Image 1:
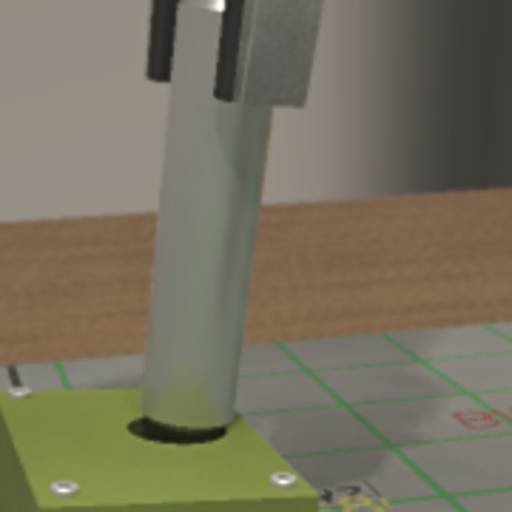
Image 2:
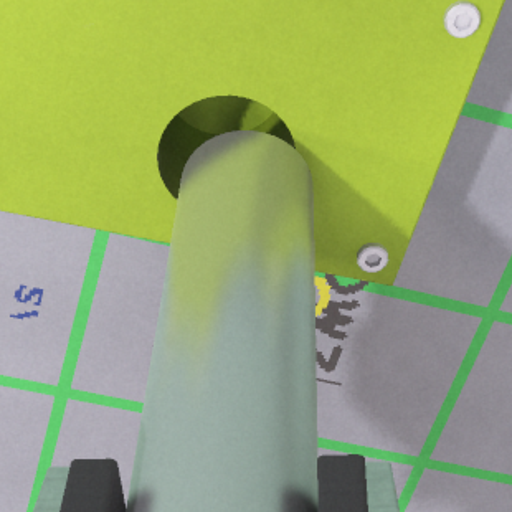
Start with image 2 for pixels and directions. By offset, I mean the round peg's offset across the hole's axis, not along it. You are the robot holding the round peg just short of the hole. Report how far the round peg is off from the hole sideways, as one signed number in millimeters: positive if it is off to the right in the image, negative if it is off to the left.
+3.0 mm
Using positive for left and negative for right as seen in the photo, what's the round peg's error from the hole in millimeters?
-3.0 mm
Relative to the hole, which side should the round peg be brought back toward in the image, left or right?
Left
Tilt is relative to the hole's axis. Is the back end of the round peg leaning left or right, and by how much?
Left, 4°
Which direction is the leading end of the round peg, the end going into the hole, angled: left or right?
right
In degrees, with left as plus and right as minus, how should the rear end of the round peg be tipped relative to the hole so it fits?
-4°
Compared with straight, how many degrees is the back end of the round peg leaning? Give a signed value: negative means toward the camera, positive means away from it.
+2°
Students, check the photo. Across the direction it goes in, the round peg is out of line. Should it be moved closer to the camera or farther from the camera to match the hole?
Closer
